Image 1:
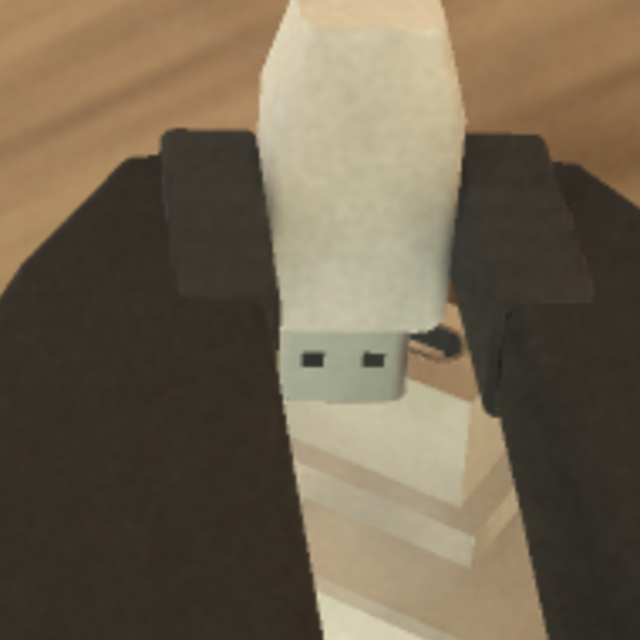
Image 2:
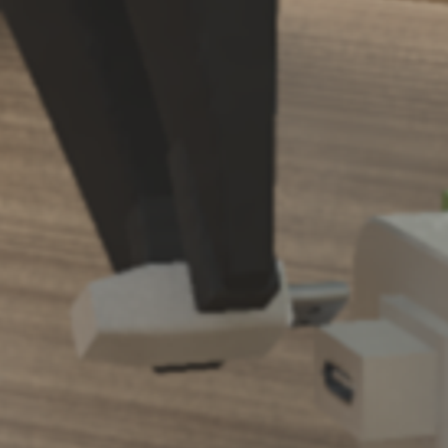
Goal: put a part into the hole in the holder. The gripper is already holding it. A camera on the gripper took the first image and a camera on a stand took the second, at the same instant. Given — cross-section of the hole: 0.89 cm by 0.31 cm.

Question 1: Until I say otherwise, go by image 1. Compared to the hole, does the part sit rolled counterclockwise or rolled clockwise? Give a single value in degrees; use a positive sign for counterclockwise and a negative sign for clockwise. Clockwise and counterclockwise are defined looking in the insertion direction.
34
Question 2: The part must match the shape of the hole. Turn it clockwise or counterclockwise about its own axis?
Clockwise
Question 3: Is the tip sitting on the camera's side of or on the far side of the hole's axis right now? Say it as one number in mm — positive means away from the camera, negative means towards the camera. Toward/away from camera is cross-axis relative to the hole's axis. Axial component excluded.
-8
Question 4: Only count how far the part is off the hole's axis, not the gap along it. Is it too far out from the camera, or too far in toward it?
Too far in toward the camera, 8 mm.
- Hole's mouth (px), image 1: [397, 327]
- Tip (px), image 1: [337, 391]
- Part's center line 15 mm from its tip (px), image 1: [354, 183]
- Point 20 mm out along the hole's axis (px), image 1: [423, 54]
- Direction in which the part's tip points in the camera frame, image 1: [-0.02, 0.90, 0.43]
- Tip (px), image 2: [337, 303]
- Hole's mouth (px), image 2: [338, 381]
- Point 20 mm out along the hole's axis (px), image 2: [151, 396]
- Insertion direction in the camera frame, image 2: [0.92, -0.06, 0.40]
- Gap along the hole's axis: 0 mm
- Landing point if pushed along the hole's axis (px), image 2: [339, 303]
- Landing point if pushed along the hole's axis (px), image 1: [337, 393]
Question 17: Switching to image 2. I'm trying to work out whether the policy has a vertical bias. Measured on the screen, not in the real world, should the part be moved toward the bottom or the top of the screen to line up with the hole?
Bottom
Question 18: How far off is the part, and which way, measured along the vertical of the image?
8 mm toward the top
